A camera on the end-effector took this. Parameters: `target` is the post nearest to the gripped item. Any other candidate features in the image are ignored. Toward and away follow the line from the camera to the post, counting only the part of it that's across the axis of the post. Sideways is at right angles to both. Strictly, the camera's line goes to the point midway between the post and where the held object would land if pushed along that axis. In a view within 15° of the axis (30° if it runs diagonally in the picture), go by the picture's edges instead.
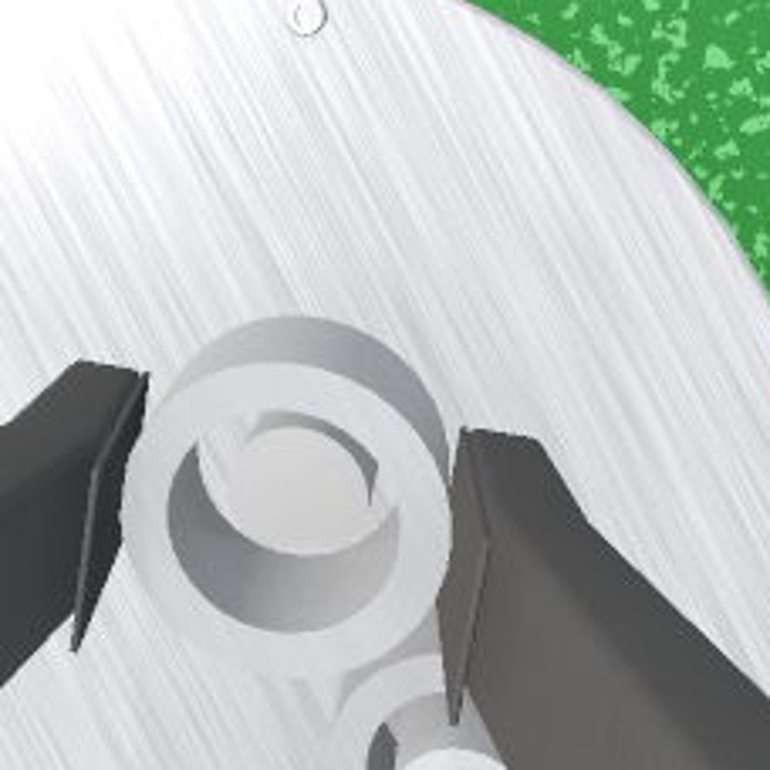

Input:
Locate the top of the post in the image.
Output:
[296, 495]
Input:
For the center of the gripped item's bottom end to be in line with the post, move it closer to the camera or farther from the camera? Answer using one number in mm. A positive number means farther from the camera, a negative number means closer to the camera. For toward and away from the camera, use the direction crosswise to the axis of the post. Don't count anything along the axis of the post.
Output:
5.2
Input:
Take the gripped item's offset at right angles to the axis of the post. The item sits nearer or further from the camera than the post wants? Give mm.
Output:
Nearer, 5.2 mm.
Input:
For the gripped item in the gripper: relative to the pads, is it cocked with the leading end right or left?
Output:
right
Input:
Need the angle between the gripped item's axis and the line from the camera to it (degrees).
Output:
23°
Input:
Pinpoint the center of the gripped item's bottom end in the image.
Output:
[299, 457]
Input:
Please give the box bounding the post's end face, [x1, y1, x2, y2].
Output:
[227, 427, 368, 563]
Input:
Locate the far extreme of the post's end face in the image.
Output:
[272, 556]
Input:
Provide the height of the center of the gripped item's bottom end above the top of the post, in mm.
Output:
2.0 mm
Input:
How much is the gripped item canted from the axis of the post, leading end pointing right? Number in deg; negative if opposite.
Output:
-3
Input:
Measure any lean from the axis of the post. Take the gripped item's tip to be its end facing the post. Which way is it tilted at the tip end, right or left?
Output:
left
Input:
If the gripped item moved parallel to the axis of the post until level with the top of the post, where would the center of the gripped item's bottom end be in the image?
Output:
[302, 450]
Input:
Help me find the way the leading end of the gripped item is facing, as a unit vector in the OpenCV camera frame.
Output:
[0.17, -0.15, 0.97]
